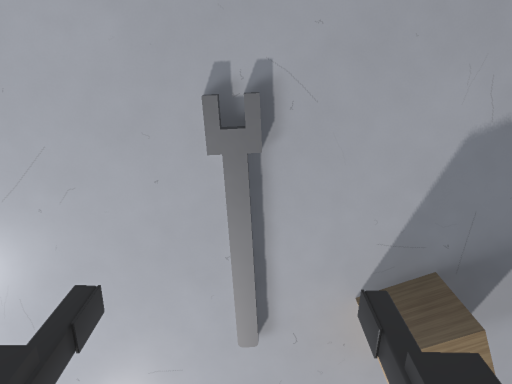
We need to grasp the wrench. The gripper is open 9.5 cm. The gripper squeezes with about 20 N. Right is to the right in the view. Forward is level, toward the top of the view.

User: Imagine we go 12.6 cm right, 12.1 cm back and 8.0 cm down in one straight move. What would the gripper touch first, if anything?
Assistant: The cube
